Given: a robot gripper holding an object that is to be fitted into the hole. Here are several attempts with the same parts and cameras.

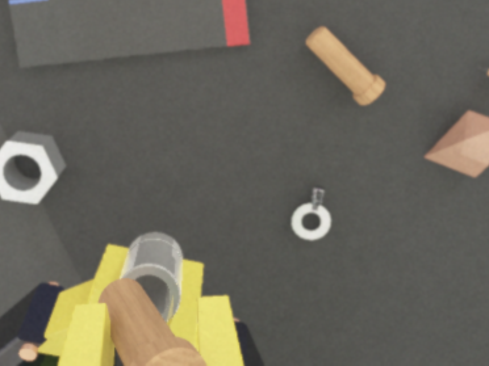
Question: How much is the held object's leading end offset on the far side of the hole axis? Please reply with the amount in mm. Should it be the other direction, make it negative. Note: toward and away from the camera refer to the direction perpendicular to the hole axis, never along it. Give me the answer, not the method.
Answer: -3
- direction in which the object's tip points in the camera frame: [-0.40, -0.03, 0.92]

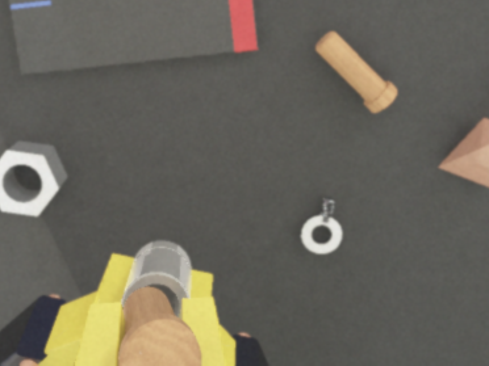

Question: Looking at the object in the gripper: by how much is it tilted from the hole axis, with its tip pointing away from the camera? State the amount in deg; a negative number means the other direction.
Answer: 10.0

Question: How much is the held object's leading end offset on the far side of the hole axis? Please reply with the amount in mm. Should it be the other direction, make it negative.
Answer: 0
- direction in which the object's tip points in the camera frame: [-0.19, 0.18, 0.97]

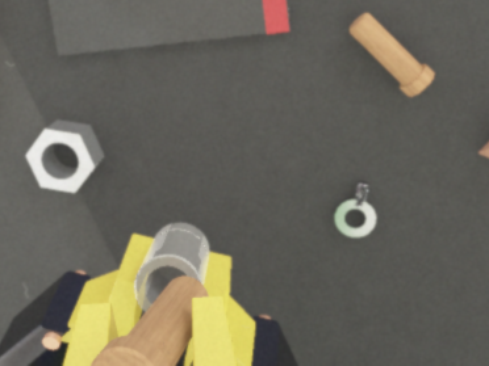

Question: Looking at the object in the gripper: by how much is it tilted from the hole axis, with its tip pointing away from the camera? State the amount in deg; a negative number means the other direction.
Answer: -3.6

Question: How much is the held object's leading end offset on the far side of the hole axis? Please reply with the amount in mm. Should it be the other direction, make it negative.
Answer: -1
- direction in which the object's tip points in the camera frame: [0.24, -0.02, 0.97]
